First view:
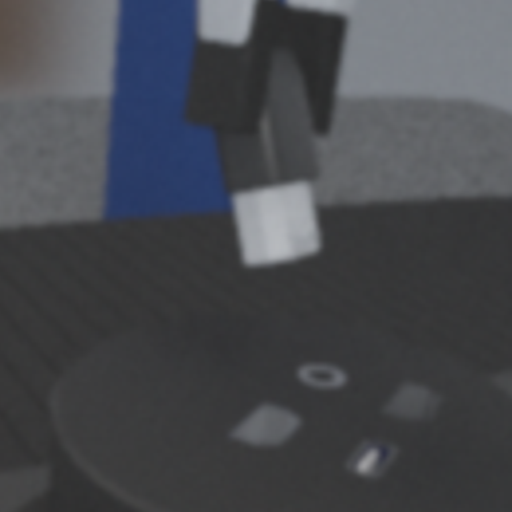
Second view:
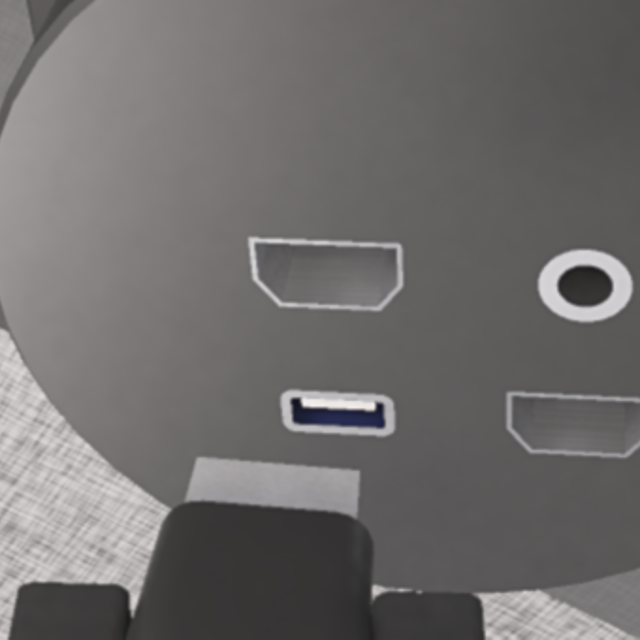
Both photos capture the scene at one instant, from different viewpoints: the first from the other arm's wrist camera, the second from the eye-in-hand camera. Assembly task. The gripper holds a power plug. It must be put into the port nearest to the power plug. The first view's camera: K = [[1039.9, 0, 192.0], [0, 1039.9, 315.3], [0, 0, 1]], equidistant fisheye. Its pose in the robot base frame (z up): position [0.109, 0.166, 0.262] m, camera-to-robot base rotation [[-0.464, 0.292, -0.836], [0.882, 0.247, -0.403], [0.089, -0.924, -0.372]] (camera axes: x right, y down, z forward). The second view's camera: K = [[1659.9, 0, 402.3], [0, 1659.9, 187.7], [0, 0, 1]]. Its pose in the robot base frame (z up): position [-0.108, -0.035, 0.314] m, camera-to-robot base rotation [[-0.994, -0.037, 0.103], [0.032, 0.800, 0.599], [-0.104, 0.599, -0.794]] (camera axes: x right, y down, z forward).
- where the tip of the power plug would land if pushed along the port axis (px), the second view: (327, 268)
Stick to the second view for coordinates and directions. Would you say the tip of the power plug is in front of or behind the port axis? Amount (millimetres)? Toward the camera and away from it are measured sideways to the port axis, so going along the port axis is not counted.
1 mm in front
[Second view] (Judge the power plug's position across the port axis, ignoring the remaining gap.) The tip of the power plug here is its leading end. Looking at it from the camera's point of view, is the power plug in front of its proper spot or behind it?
front
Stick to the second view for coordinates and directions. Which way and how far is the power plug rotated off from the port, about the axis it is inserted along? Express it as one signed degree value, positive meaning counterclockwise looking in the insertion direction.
-5.9°
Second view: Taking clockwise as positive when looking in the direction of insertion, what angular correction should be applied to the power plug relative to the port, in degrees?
-5.9°
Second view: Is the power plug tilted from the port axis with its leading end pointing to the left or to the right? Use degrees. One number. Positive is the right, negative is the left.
-1.4
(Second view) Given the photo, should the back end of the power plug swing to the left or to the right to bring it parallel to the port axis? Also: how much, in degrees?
1.4° left
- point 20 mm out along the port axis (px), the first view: (280, 341)
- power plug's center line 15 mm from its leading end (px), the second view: (264, 573)
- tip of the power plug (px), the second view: (275, 501)
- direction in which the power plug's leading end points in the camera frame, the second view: [0.00, -0.28, 0.96]
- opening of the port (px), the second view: (327, 275)
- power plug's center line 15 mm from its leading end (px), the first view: (273, 182)
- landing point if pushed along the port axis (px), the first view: (264, 424)
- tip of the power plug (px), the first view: (286, 256)
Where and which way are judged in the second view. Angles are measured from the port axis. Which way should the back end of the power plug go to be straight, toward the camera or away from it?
Away from the camera, by 21.8°.
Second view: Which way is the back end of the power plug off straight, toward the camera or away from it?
Toward the camera, by 21.8°.
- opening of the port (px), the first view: (269, 426)
